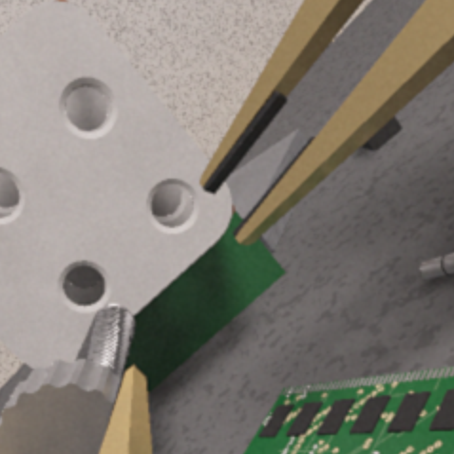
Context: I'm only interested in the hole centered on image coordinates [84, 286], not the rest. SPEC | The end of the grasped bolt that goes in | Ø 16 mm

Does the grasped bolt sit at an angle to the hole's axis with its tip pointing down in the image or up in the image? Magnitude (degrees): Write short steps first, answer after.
Tip at [114, 323]
50 mm back along its center line: [95, 376]
If it were straight, that would be at [123, 366]
The difference has a component of 9.1 px down in the image
At about 3.0 px/mm, that's 9.1 / 3.0 = 3.0 mm
Its rear end leans asin(3.0 / 50) = 3° that way, so its tip points up in the image
So: Up, 3°
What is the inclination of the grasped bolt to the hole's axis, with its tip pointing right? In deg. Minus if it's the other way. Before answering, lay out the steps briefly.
Tip at [114, 323]
50 mm back along its center line: [95, 376]
If it were straight, that would be at [123, 366]
The difference has a component of 28.7 px left
At about 3.22 px/mm, that's 28.7 / 3.22 = 8.9 mm
Its rear end leans asin(8.9 / 50) = 10° that way, so its tip points right
So: 10
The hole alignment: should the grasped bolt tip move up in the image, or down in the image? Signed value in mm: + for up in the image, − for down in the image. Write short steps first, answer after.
Tip at [114, 323], hole at [84, 286]
Gap along the axis ≈ 8.6 mm
Pushed straight in, it lands at [113, 317]
Its miss has a component of 31.4 px down in the image
Scale that way ≈ 2.53 px/mm
Offset = 31.4 / 2.53 = 12.4 mm
So: 12.4
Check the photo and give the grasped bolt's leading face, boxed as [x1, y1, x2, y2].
[95, 305, 133, 340]
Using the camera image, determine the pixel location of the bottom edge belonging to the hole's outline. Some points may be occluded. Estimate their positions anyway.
[85, 307]
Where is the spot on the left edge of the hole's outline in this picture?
[63, 287]
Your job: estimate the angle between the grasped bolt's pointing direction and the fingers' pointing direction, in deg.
0°
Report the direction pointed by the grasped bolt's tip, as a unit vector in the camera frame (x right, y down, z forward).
[0.00, -0.41, 0.91]
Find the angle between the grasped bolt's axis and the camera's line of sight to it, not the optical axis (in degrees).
21°
